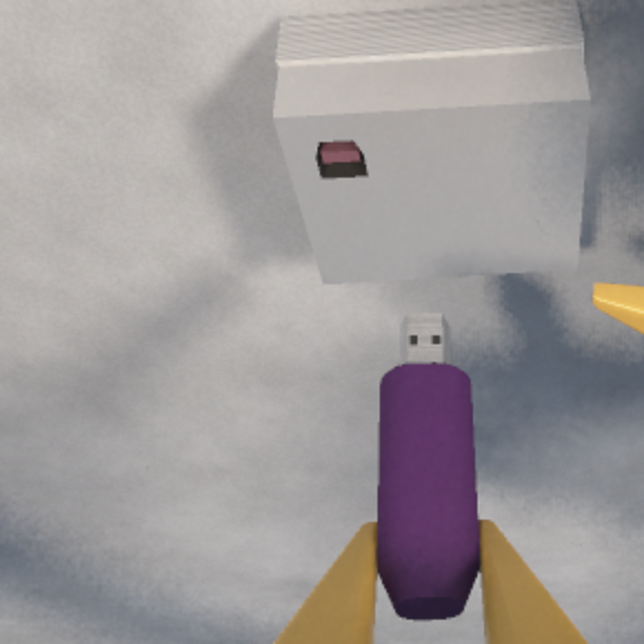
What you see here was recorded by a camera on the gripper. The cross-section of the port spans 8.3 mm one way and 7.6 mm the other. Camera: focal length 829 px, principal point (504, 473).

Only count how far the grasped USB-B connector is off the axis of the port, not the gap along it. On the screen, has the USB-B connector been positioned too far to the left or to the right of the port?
It has been positioned too far to the right.

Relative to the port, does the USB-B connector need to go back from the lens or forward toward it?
Forward toward the lens, 7 mm.
